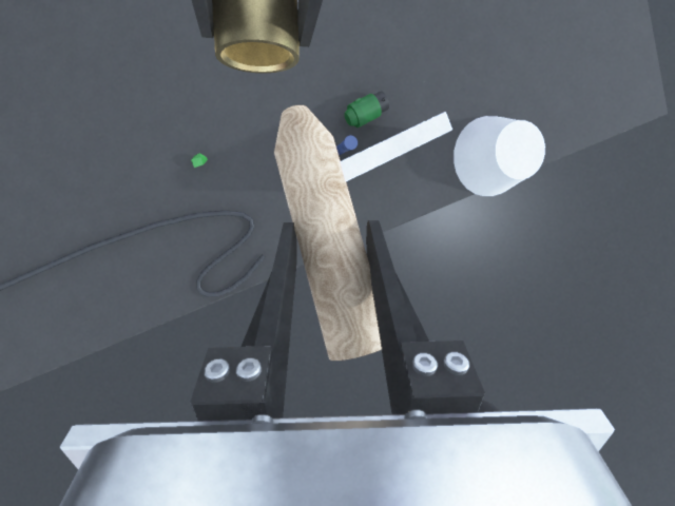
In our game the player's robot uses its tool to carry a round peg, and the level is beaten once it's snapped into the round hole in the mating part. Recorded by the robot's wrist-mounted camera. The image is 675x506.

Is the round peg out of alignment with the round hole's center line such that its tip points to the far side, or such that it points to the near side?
Far side
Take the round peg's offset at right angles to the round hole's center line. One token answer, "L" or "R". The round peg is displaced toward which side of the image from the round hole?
R
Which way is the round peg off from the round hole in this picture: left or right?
right
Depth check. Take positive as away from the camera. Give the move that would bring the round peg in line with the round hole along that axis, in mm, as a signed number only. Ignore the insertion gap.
-2.0
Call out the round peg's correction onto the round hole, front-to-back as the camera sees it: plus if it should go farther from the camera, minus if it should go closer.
-2.0 mm
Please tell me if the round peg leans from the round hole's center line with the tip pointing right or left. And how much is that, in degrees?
12 deg left
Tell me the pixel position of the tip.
x=294, y=112
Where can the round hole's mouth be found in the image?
x=258, y=58
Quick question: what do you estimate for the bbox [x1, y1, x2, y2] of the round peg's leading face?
[281, 105, 308, 119]
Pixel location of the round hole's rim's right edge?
x=290, y=59
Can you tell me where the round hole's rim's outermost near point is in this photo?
x=255, y=44
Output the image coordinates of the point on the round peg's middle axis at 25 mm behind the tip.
x=307, y=160
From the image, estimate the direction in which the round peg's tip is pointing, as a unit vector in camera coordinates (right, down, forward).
[-0.26, -0.96, 0.10]
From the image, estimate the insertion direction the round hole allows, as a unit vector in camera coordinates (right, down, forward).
[-0.02, -0.99, -0.11]
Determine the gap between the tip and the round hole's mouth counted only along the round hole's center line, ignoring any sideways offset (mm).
24.4
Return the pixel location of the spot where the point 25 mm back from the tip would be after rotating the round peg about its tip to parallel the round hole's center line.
x=296, y=164
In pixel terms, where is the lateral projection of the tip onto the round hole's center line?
x=260, y=111
